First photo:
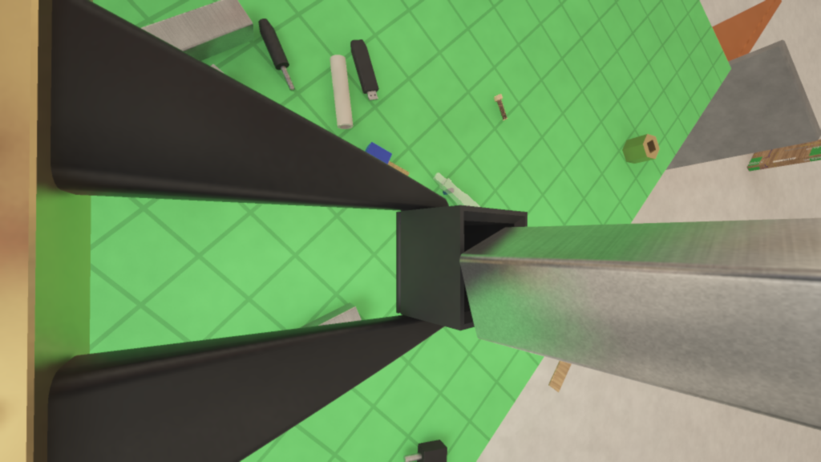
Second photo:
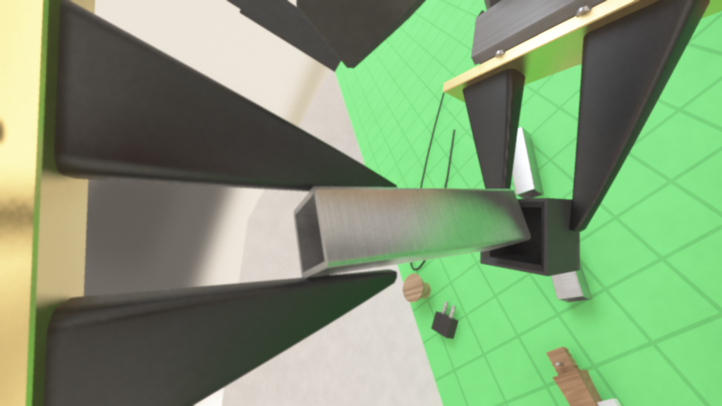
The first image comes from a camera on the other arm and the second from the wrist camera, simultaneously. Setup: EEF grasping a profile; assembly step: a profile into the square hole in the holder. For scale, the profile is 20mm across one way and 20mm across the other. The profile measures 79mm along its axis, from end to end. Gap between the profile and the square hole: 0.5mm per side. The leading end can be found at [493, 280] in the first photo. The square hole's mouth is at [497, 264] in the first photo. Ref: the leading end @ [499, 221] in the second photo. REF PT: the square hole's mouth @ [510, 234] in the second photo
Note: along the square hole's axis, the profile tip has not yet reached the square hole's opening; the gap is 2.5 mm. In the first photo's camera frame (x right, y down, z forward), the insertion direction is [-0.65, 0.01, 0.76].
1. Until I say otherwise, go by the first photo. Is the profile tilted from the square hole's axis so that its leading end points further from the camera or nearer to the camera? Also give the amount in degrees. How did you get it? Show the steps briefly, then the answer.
Leading end at [493, 280]
30 mm back along its center line: [652, 297]
If it were straight, that would be at [650, 298]
The difference has a component of 2.1 px further from the camera
At about 1.78 px/mm, that's 2.1 / 1.78 = 1.2 mm
Its rear end leans asin(1.2 / 30) = 2° that way, so its leading end points nearer to the camera
Answer: nearer, 2°
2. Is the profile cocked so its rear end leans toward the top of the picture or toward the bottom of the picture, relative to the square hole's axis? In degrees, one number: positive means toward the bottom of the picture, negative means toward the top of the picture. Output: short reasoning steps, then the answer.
Leading end at [493, 280]
30 mm back along its center line: [652, 297]
If it were straight, that would be at [650, 298]
The difference has a component of 1.0 px toward the top of the picture
At about 6.24 px/mm, that's 1.0 / 6.24 = 0.2 mm
Its rear end leans asin(0.2 / 30) = 0° that way
Answer: 0
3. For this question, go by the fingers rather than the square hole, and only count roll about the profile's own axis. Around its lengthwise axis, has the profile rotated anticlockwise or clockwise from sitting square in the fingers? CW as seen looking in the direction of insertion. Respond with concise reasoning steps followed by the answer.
Across its leading end, its midline runs from [485, 239] to [501, 319]
Square in the fingers, that would run from [493, 237] to [493, 324]
So it's rolled about 20° anticlockwise
Answer: anticlockwise
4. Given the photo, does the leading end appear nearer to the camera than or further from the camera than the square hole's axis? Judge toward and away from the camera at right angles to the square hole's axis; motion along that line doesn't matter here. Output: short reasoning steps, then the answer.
The first photo: leading end at [493, 280], square hole at [497, 264]
The second photo: leading end at [499, 221], square hole at [510, 234]
Let g be the gap along the axis, d the offset away from the first photo's camera, and s the offset downward in the first photo
s ≈ 3.8 mm
In the first photo it looks -0.7 mm out along the axis: 0.82 g + 0.57 d - 0.02 s = -0.7
In the second photo it looks -5.4 mm across the axis (down is positive): 0.97 d - 0.24 s = -5.4
Solving: g = 2.5 mm, d = -4.6 mm
Answer: nearer
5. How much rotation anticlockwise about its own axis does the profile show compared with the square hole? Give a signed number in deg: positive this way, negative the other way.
20
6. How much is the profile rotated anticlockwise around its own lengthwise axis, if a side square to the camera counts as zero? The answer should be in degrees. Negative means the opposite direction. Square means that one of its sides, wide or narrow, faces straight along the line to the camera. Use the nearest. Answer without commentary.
28
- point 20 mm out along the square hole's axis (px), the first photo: [582, 270]
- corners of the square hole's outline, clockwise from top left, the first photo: [469, 220], [521, 223], [521, 302], [469, 313]
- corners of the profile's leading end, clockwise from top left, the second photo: [471, 206], [513, 187], [531, 239], [486, 251]
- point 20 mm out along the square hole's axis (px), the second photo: [476, 235]
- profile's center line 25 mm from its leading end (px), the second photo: [454, 224]
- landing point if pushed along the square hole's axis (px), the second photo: [502, 220]
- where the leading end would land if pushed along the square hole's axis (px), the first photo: [484, 279]
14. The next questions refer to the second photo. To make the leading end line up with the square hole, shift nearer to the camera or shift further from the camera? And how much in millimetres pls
nearer, 2.8 mm
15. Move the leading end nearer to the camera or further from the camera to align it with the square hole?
nearer
